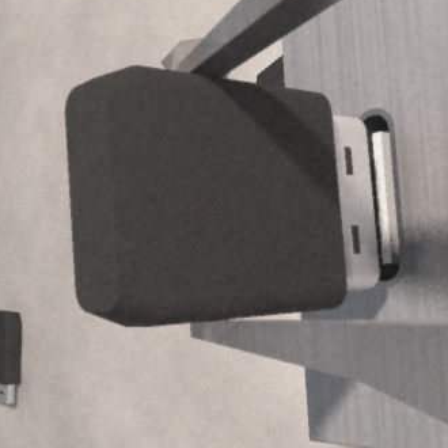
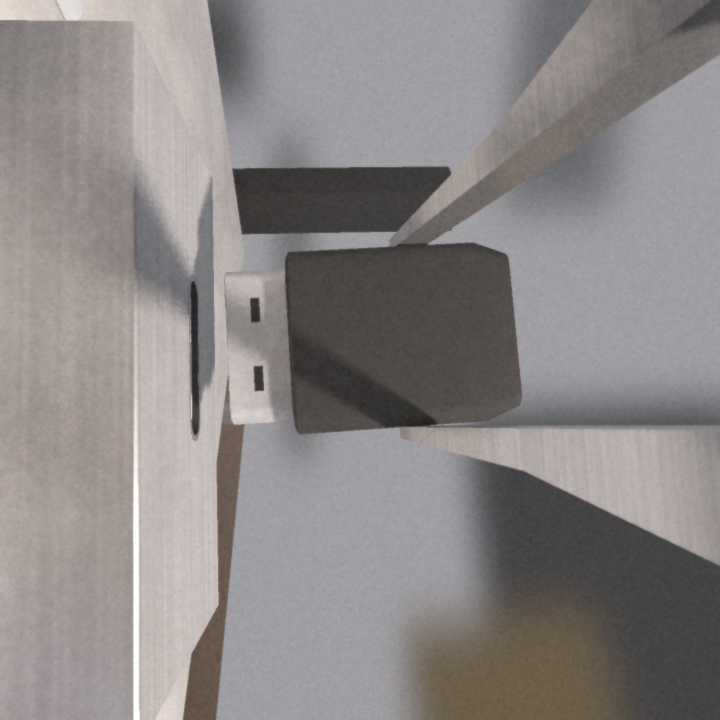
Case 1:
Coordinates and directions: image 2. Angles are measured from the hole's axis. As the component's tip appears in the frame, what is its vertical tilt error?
Tip tilted down
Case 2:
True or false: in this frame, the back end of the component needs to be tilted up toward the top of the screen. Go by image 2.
False
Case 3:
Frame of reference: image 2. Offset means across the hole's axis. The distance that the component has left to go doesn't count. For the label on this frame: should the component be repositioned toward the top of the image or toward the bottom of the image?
Bottom
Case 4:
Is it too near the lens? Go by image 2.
Yes
